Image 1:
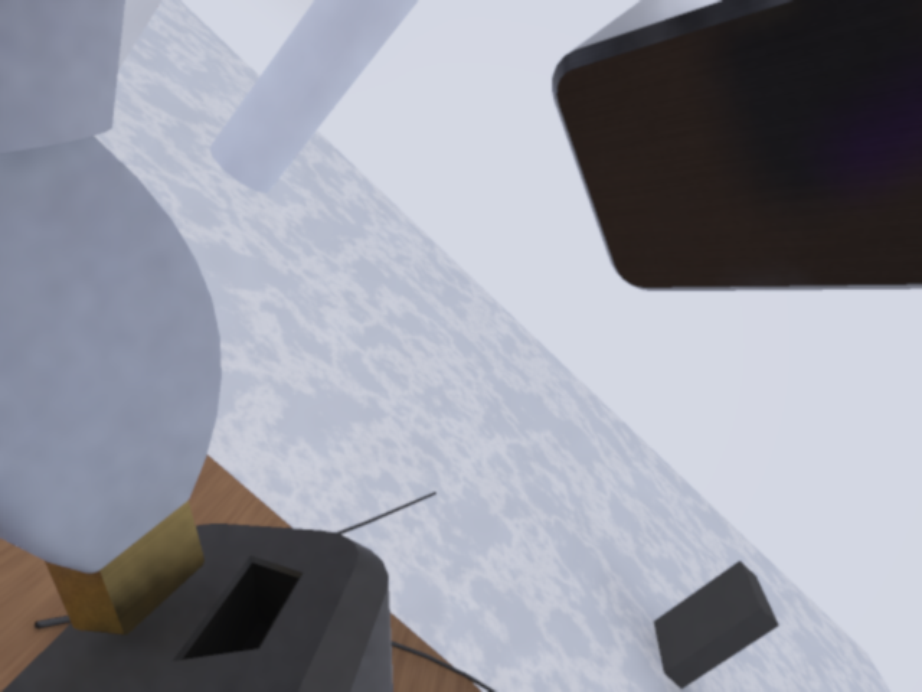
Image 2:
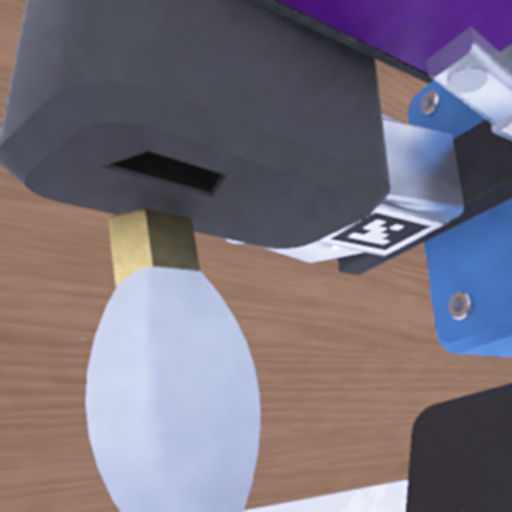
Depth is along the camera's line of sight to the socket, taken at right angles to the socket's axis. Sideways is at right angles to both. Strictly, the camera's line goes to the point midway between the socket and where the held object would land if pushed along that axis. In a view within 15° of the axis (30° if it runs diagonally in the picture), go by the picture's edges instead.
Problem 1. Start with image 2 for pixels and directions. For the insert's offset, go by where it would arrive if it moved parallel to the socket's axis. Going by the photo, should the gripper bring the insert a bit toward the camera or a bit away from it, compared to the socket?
A bit toward the camera, 5.7 mm.

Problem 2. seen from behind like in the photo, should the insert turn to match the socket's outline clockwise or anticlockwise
anticlockwise

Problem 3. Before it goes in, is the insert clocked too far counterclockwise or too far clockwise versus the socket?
clockwise

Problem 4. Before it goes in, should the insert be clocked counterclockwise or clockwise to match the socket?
counterclockwise

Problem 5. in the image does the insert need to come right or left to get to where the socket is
right

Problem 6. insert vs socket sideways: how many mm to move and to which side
1.3 mm, right

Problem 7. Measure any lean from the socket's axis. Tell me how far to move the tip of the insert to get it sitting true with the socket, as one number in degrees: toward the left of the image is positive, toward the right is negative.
-10°

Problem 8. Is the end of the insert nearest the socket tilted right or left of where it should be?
left

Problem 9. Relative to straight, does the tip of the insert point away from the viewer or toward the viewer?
toward
